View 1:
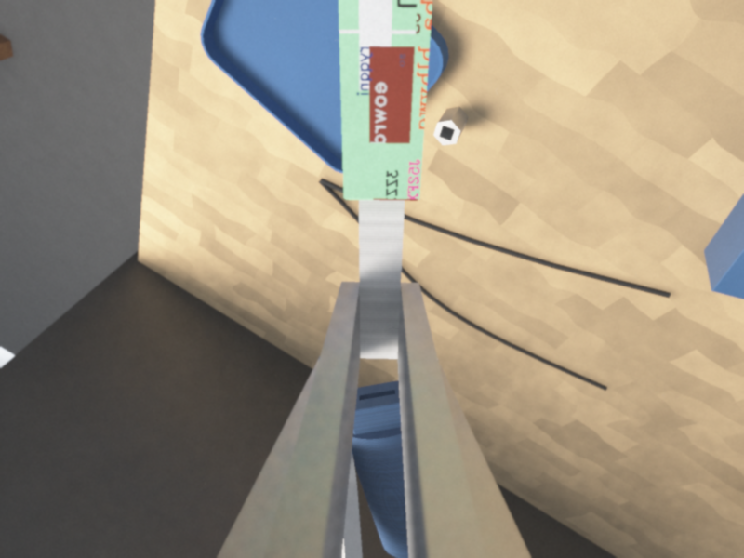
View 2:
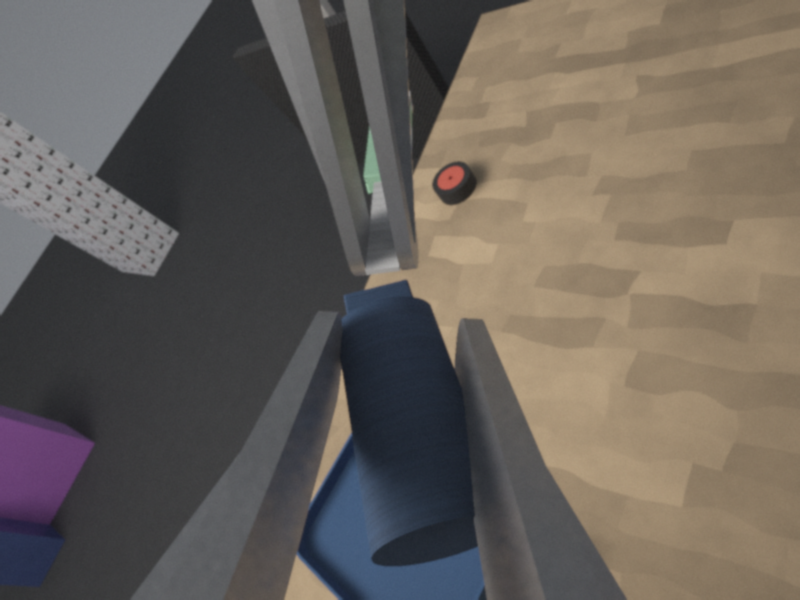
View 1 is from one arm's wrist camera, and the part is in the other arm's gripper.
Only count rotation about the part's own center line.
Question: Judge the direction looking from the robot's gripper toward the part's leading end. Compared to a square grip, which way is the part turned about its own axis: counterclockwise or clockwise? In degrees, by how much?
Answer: counterclockwise, 11.1 degrees
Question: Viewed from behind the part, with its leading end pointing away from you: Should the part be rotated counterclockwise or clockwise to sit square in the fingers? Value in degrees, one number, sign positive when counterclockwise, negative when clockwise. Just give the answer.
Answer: -11.1
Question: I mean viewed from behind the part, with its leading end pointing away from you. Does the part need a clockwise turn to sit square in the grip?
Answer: yes
